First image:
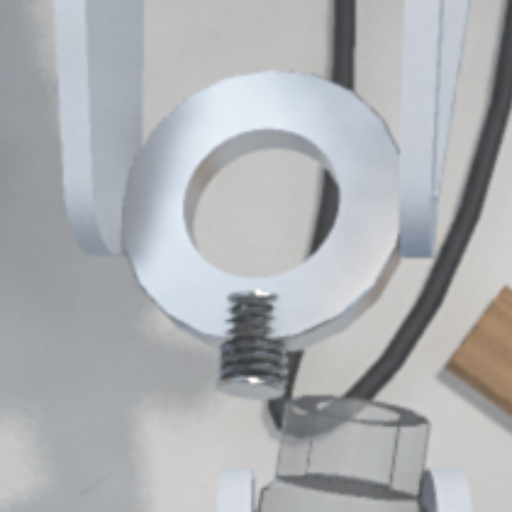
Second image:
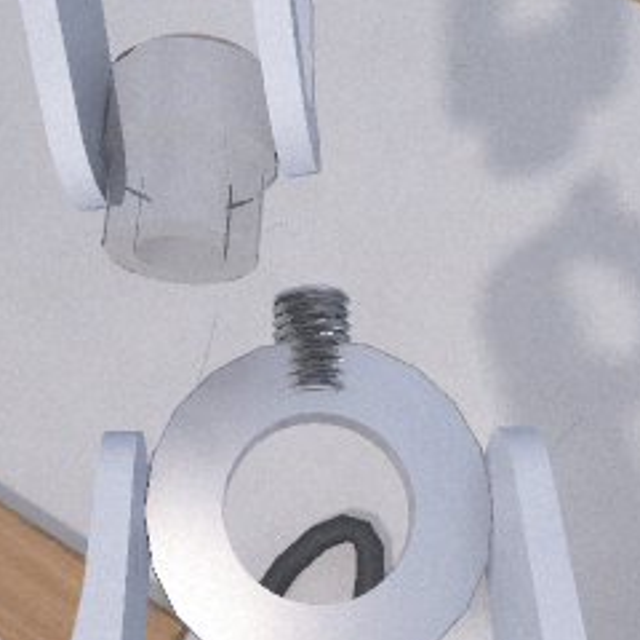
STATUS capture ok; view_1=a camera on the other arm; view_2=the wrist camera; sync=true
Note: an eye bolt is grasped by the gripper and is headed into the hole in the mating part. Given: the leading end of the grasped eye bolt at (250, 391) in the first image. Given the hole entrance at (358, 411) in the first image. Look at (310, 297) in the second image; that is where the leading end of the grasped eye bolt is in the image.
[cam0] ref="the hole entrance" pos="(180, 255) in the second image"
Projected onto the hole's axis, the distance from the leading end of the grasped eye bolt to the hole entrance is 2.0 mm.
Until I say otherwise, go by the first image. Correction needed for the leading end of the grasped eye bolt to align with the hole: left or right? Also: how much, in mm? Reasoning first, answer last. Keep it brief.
Tip at (250, 391), hole at (358, 411)
Gap along the axis ≈ 2.0 mm
Pushed straight in, it lands at (248, 405)
Its miss has a component of 109.8 px left
Scale that way ≈ 7.43 px/mm
Offset = 109.8 / 7.43 = 14.8 mm
Answer: 14.8 mm right

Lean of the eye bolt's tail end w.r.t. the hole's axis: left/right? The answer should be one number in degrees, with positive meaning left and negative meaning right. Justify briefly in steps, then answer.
Tip at (250, 391)
30 mm back along its center line: (266, 190)
If it were straight, that would be at (283, 187)
The difference has a component of 17.8 px left
At about 6.96 px/mm, that's 17.8 / 6.96 = 2.6 mm
Its tail end leans asin(2.6 / 30) = 5° that way, so its tip points right
Answer: 5

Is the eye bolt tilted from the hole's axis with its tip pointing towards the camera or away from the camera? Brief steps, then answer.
Tip at (250, 391)
30 mm back along its center line: (266, 190)
If it were straight, that would be at (283, 187)
The difference has a component of 4.7 px away from the camera
At about 2.72 px/mm, that's 4.7 / 2.72 = 1.7 mm
Its tail end leans asin(1.7 / 30) = 3° that way, so its tip points towards the camera
Answer: Towards

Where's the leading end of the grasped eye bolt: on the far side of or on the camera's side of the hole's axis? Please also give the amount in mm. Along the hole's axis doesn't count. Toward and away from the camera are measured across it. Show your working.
The first image: tip at (250, 391), hole at (358, 411)
The second image: tip at (310, 297), hole at (180, 255)
Let g be the gap along the axis, d the offset away from the first image's camera, and s the offset to the right in the first image
s ≈ -14.8 mm
In the first image it looks 0.6 mm out along the axis: 0.98 g - 0.18 d - 0.01 s = 0.6
In the second image it looks 3.2 mm out along the axis: 0.92 g + 0.37 d + 0.12 s = 3.2
Solving: g = 2.0 mm, d = 8.4 mm
Answer: 8.4 mm to the far side

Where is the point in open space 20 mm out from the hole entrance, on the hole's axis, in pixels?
(380, 264)

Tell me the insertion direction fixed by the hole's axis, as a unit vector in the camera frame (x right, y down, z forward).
[-0.15, 0.98, -0.12]

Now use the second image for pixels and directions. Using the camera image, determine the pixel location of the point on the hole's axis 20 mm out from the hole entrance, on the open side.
(164, 416)

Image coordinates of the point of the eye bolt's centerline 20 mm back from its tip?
(315, 455)

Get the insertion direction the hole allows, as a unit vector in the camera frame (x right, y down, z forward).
[0.07, -0.97, 0.24]

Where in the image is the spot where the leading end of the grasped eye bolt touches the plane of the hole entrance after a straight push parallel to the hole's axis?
(311, 282)
